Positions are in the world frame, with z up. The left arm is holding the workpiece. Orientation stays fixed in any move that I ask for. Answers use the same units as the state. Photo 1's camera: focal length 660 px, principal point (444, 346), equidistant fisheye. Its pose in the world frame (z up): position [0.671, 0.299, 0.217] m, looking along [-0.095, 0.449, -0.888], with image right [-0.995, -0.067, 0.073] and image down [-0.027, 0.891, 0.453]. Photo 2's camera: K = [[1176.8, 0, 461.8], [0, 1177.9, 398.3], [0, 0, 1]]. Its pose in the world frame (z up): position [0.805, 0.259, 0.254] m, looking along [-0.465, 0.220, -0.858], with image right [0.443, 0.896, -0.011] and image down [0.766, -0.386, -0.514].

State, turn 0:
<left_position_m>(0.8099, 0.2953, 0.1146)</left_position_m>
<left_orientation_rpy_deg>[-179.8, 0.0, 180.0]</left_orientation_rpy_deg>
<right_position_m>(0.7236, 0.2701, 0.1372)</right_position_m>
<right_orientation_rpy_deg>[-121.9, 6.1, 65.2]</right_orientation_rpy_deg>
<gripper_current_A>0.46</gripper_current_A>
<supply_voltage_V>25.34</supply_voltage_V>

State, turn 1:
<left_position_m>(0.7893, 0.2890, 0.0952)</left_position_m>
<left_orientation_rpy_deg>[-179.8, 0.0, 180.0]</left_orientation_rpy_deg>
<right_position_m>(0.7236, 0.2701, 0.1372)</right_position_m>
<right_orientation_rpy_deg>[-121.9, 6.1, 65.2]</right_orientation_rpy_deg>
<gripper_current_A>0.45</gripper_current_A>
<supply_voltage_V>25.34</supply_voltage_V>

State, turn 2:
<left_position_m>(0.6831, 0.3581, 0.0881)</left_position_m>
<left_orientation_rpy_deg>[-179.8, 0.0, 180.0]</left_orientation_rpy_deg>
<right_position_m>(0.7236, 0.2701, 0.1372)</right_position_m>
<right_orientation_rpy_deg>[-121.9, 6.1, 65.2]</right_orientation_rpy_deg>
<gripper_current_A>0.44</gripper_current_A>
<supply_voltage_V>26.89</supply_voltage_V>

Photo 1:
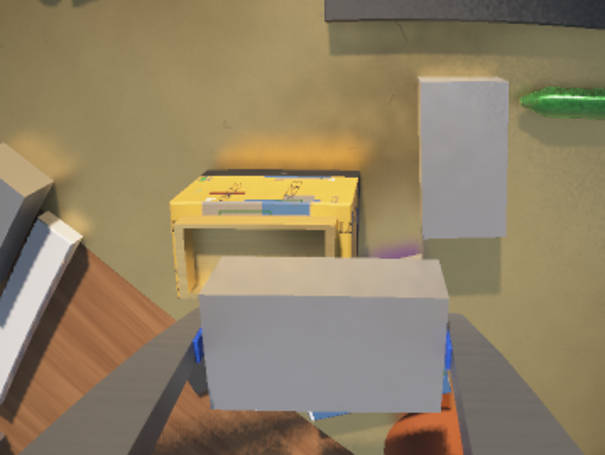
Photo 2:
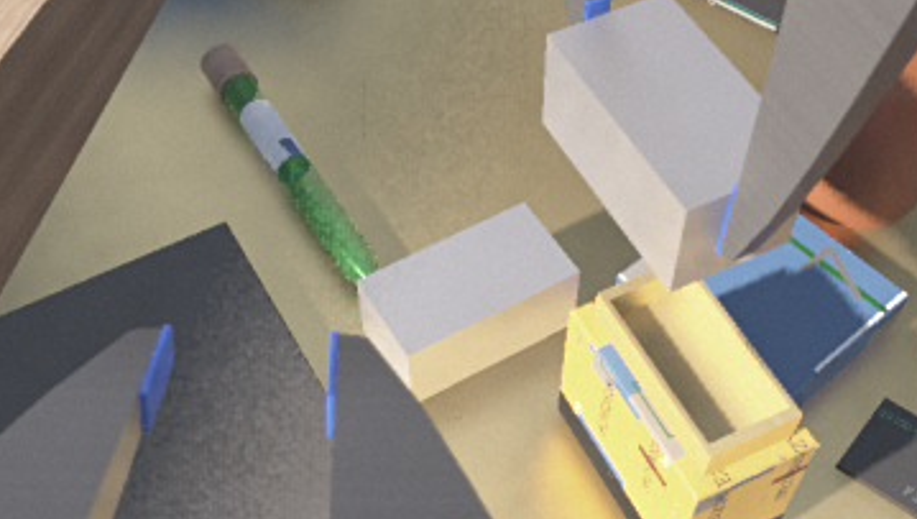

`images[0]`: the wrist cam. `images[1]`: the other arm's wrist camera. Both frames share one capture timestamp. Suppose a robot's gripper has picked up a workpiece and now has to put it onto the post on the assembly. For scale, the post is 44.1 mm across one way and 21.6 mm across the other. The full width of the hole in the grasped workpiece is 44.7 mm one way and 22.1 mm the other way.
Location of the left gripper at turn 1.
(0.7893, 0.2890, 0.0952)
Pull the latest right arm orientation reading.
[-121.9, 6.1, 65.2]
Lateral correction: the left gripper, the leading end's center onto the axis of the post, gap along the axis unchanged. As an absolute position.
(0.7062, 0.3570, 0.0881)
